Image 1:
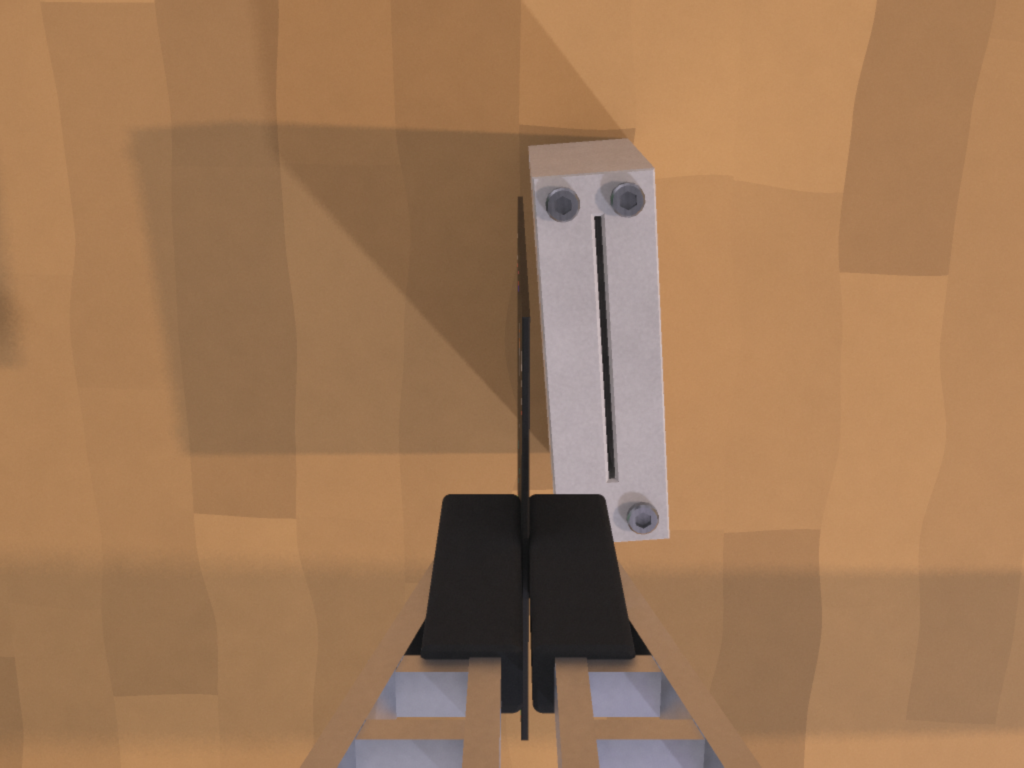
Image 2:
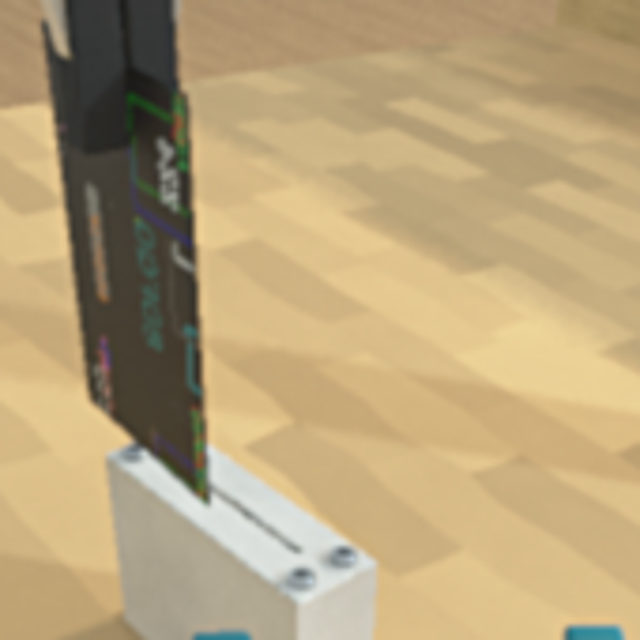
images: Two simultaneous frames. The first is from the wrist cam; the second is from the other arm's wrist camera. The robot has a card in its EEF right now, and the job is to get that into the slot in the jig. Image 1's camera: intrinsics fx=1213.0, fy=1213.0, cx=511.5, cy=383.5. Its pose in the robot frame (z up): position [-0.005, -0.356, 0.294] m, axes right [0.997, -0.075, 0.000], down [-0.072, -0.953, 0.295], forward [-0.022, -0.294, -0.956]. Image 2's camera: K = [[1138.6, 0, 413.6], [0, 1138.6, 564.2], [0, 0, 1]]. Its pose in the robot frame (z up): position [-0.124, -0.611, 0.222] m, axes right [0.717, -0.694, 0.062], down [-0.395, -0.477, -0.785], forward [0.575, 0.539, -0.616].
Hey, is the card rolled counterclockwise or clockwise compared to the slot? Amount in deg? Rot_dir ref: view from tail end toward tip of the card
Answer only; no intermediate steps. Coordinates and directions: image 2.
4° clockwise

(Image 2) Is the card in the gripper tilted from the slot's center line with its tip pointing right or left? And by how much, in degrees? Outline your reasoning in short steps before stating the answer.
Tip at (146, 450)
50 mm back along its center line: (126, 242)
If it were straight, that would be at (125, 241)
The difference has a component of 1.1 px right
At about 5.07 px/mm, that's 1.1 / 5.07 = 0.2 mm
Its tail end leans asin(0.2 / 50) = 0° that way
Answer: 0°

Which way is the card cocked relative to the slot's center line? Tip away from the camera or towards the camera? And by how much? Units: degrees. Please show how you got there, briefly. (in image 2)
Tip at (146, 450)
50 mm back along its center line: (126, 242)
If it were straight, that would be at (125, 241)
The difference has a component of 0.6 px towards the camera
At about 1.97 px/mm, that's 0.6 / 1.97 = 0.3 mm
Its tail end leans asin(0.3 / 50) = 0° that way
Answer: 0°

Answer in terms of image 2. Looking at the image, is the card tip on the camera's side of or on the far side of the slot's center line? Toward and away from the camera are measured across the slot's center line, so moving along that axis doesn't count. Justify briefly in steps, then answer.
Image 2: tip at (146, 450), slot at (227, 498)
Image 1: tip at (519, 342), slot at (605, 352)
Let g be the gap along the axis, d the offset away from image 2's camera, and s the offset to the right in image 2
s ≈ -18.1 mm
In image 2 it looks 11.8 mm out along the axis: 0.82 g + 0.57 d + 0.02 s = 11.8
In image 1 it looks -5.9 mm out along the axis: 0.28 g - 0.68 d + 0.67 s = -5.9
Solving: g = 16.5 mm, d = -2.4 mm
Answer: Camera's side
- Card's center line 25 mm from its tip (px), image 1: (521, 383)
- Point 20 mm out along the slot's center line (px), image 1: (613, 381)
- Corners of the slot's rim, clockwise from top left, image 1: (594, 221), (601, 221), (615, 475), (608, 475)
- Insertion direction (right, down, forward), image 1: [0.00, -0.29, 0.96]
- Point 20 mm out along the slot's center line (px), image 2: (224, 428)
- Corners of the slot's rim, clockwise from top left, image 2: (163, 453), (167, 452), (299, 548), (294, 550)
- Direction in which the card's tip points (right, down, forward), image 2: [-0.07, 0.78, 0.62]
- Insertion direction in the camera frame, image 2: [-0.06, 0.79, 0.62]
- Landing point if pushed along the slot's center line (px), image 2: (151, 509)
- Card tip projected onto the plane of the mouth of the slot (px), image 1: (519, 320)

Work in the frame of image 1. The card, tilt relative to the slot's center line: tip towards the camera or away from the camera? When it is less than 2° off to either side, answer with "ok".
ok

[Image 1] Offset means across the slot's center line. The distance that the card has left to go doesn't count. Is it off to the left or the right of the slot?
left

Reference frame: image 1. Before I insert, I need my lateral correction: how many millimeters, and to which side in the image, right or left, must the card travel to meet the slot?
15.8 mm, right

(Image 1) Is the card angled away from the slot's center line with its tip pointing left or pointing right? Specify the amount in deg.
0°
